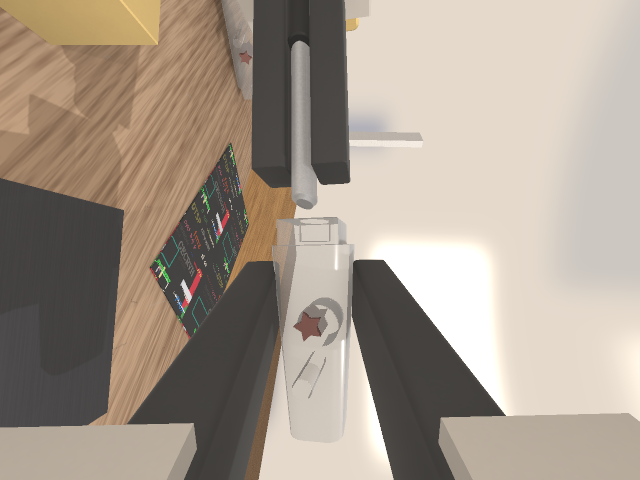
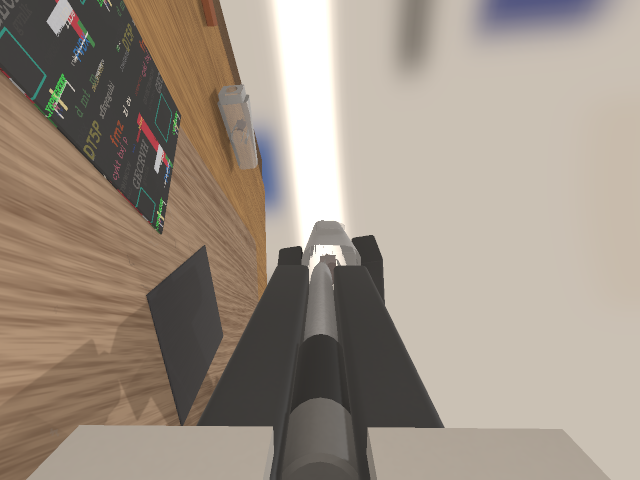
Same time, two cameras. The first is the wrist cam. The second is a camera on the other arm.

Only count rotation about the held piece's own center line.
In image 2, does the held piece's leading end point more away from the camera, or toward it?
toward

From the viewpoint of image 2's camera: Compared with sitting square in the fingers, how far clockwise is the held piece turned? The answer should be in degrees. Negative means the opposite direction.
11.3
